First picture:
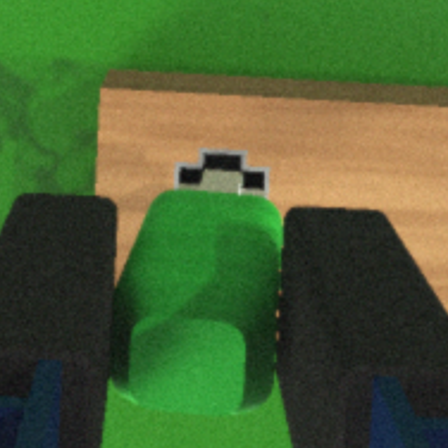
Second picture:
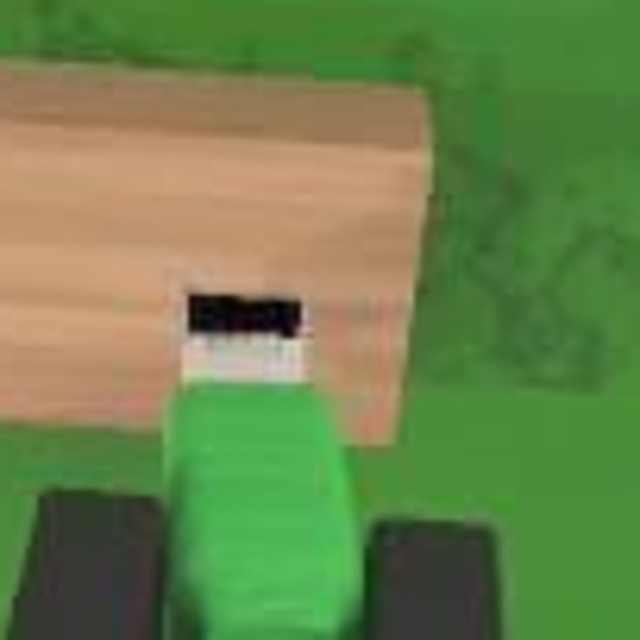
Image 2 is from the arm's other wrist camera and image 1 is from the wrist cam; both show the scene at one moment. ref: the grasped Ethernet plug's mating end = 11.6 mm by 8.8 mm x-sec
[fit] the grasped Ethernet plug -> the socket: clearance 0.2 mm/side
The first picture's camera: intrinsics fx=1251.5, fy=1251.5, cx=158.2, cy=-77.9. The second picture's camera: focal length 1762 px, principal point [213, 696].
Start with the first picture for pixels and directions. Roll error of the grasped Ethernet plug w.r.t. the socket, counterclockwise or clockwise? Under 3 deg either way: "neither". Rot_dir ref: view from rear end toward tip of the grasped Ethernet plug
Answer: neither

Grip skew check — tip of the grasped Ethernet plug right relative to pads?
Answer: Yes

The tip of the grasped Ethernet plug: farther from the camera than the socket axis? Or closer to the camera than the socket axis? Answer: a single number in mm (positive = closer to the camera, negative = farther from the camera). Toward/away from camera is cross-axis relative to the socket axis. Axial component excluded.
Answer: -0.1

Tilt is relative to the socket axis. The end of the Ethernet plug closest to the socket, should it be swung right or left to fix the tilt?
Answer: It should be swung left.

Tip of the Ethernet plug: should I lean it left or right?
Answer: Left.

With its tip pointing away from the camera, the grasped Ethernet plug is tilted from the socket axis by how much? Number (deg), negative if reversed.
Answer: -0.9

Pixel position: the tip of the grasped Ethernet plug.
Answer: [221, 210]

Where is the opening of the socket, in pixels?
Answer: [220, 193]

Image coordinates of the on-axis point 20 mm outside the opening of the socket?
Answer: [222, 236]

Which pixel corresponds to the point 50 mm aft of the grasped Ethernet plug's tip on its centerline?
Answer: [186, 365]

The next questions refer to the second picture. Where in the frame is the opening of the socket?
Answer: [243, 325]

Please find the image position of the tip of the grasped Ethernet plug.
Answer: [241, 363]

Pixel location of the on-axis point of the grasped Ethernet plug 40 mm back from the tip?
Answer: [261, 594]

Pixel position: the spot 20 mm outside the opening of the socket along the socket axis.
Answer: [237, 427]

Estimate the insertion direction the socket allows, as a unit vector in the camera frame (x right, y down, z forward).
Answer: [0.04, -0.66, 0.75]

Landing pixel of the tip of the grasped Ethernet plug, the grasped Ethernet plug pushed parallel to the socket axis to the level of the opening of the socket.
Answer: [243, 324]

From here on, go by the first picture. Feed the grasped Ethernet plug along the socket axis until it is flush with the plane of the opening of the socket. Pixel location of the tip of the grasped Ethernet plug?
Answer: [221, 194]

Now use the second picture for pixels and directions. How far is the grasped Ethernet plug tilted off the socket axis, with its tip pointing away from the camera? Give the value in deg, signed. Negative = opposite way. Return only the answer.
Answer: 1.2
